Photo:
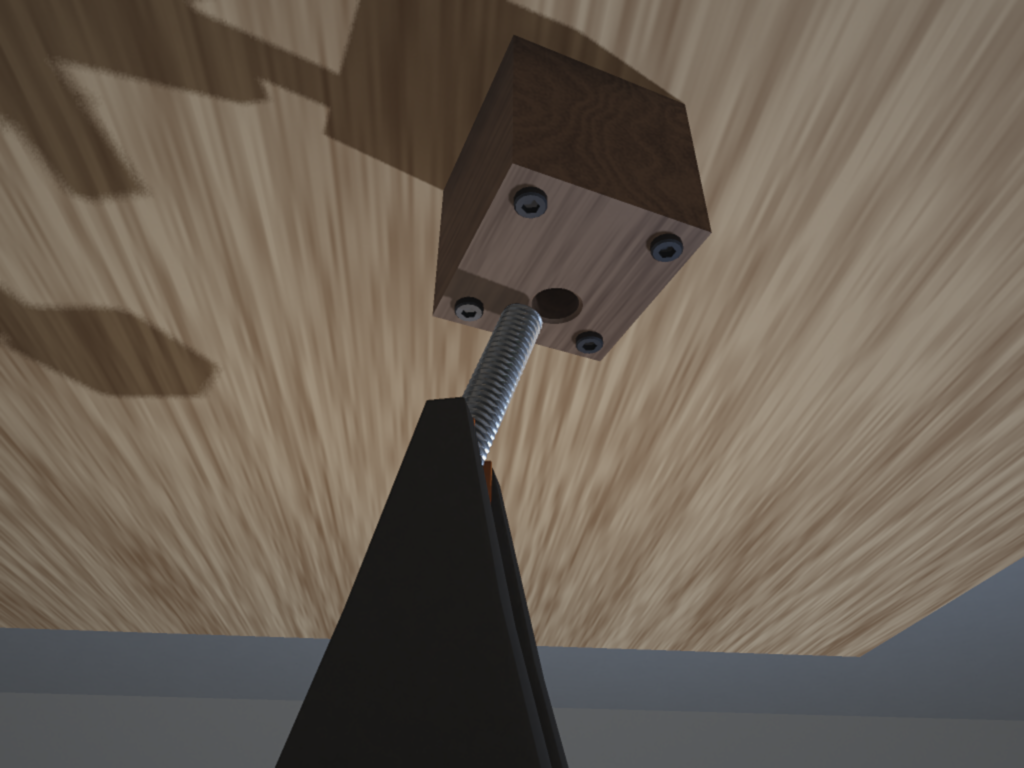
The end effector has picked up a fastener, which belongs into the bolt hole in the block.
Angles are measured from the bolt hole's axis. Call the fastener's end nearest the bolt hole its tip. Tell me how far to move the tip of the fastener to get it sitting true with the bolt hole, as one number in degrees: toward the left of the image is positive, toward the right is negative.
17°

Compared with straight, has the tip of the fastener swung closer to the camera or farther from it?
farther

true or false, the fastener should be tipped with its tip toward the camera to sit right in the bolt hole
true

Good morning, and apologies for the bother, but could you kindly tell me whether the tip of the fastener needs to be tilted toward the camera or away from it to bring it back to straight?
Toward

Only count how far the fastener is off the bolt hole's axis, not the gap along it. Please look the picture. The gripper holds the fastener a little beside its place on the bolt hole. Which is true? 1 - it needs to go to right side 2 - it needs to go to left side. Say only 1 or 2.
1

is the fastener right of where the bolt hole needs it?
no

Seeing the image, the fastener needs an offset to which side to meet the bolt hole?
The right
